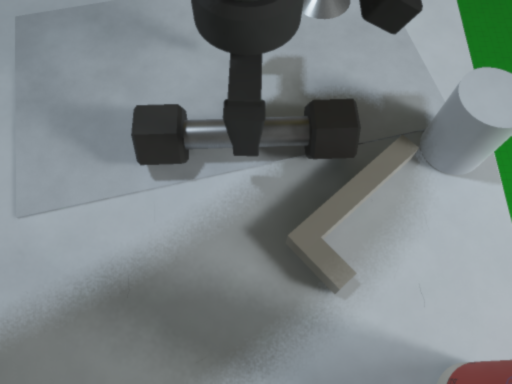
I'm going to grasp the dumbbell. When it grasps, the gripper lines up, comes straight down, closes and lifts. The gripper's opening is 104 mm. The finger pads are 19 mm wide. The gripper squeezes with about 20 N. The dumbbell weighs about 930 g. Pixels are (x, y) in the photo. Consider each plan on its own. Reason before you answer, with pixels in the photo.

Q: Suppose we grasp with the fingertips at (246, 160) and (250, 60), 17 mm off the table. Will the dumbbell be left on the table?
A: Way in: clear.
The fingers overlap it by 18 mm from their tips.
Width at the pads: 23 mm
Once gripped, the pads press on it head-on.
Weight: about 930 g
Center of mass: (246, 132), 1 mm horizontally from the middle of where it's gripped
The pads can hold that.
Answer: No

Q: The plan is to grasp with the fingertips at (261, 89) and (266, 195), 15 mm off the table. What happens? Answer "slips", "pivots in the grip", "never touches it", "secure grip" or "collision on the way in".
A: Way in: clear.
The fingers overlap it by 20 mm from their tips.
Width at the pads: 24 mm
Once gripped, the pads press on it head-on.
Weight: about 930 g
Center of mass: (246, 132), 14 mm horizontally from the middle of where it's gripped
The pads can hold that.
Answer: secure grip

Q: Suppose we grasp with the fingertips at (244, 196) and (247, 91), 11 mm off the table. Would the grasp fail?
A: Way in: clear.
The fingers overlap it by 25 mm from their tips.
Width at the pads: 24 mm
Once gripped, the pads press on it head-on.
Weight: about 930 g
Center of mass: (246, 132), 1 mm horizontally from the middle of where it's gripped
The pads can hold that.
Answer: No
